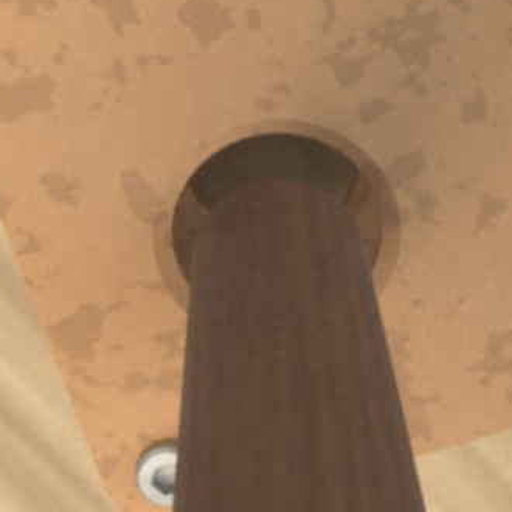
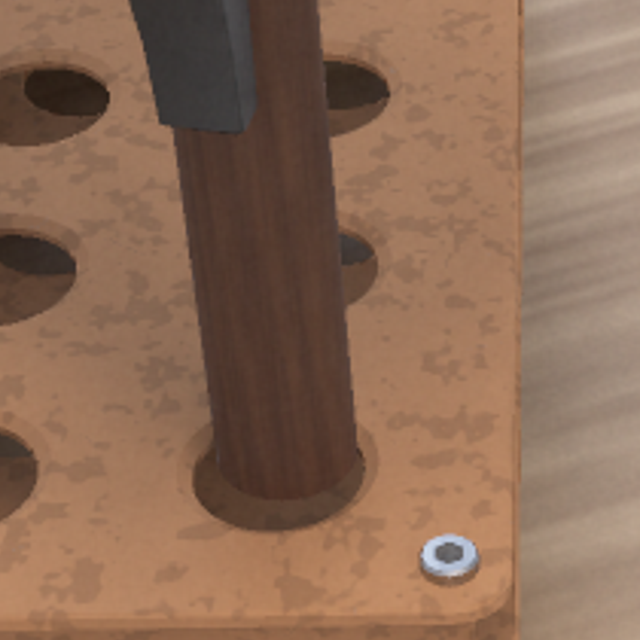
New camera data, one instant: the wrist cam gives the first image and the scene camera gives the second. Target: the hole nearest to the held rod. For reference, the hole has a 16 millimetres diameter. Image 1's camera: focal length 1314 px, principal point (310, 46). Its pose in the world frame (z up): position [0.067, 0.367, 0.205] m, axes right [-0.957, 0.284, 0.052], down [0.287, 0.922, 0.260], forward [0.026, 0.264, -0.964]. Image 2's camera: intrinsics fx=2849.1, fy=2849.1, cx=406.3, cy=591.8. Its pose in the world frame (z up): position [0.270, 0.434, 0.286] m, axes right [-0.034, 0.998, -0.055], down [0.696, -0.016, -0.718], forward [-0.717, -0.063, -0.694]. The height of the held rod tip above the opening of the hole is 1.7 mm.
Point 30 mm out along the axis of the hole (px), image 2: (246, 199)
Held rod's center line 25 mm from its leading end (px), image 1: (293, 446)
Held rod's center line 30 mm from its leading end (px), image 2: (257, 183)

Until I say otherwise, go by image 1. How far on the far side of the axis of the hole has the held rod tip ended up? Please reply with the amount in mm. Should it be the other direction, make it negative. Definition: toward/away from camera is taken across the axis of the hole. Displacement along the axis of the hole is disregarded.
+1.1

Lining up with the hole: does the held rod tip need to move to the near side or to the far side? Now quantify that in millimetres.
Near side, 1.1 mm
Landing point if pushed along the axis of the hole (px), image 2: (289, 467)
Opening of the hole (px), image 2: (277, 465)
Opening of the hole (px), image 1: (277, 237)
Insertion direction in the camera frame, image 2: [0.06, 0.72, 0.69]
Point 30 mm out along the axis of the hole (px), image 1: (293, 463)
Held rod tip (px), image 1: (279, 260)
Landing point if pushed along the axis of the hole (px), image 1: (278, 250)
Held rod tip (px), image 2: (287, 453)
